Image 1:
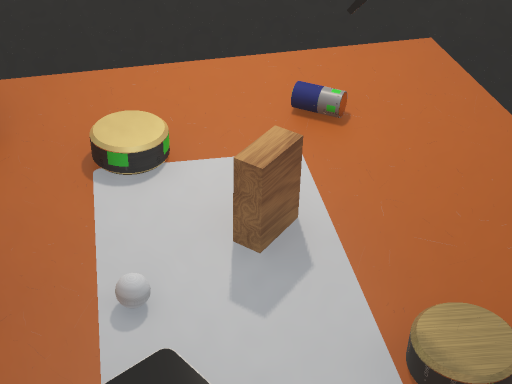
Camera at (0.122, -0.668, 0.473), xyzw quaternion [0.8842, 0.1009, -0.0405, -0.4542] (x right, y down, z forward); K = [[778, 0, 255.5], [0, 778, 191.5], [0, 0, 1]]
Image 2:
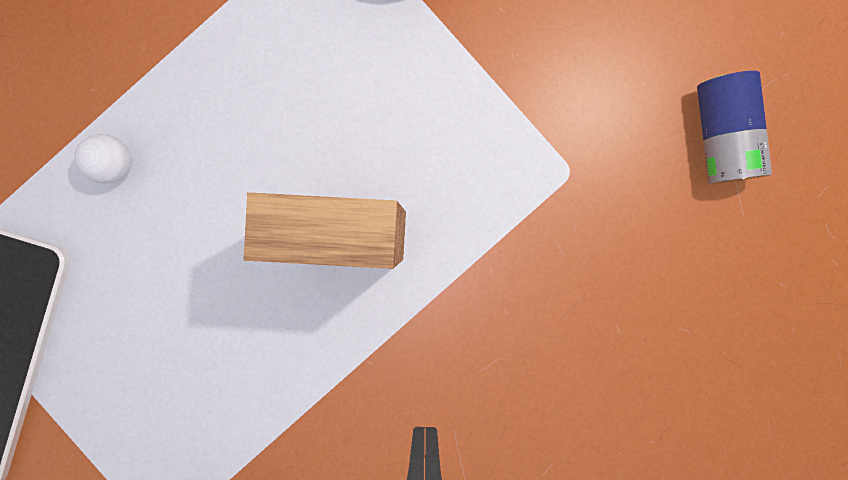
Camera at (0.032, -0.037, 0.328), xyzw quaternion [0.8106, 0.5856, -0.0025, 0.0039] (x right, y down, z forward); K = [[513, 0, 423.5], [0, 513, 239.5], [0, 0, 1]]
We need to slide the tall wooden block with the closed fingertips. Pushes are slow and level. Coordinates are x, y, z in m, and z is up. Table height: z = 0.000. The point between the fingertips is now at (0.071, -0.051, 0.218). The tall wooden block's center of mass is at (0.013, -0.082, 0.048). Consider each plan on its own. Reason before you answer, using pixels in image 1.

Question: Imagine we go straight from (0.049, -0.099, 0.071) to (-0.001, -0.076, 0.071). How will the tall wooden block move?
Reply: Center of mass: (267, 189)
Path: (303, 184) to (255, 162)
The push is 0.071 m up, and the edge of the base is 0.016 m past the center of mass.
Tipping takes table friction over about 0.2, and most tables have more.
Answer: It starts to tip over.

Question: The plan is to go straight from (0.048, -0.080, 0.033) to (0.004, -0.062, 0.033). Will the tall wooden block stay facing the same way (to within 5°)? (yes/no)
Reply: Center of mass: (267, 189)
Path: (304, 206) to (262, 189)
Looking along the push, its line passes 0.015 m right of the center of mass.
Pushing on the right turns it counterclockwise.
Answer: no
